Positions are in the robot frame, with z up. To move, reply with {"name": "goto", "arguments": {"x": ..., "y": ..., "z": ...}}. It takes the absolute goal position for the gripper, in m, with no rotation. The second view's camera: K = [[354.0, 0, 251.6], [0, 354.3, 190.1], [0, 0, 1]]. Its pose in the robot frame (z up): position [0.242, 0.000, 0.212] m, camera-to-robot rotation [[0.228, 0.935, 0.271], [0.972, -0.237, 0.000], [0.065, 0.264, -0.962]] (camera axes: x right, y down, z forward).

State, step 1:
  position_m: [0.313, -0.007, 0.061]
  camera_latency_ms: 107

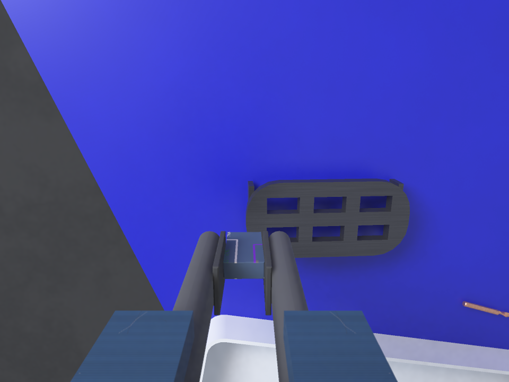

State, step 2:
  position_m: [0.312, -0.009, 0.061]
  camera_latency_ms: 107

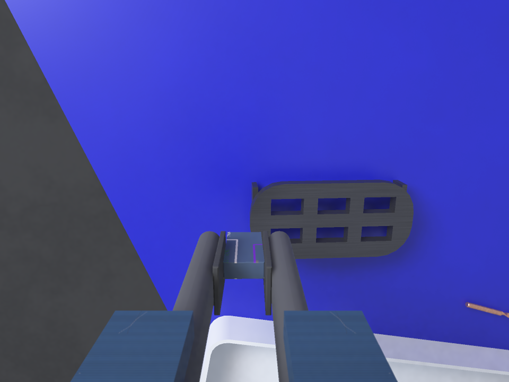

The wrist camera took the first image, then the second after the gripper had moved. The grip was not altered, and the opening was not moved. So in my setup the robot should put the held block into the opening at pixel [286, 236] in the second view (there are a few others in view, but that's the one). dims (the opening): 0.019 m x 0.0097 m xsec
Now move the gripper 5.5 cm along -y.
{"name": "goto", "arguments": {"x": 0.312, "y": -0.064, "z": 0.061}}
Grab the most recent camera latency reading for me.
107 ms
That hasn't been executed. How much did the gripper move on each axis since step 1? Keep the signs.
[-0.001, -0.002, 0.000]
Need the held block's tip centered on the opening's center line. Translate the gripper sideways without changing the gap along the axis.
{"name": "goto", "arguments": {"x": 0.327, "y": 0.014, "z": 0.061}}
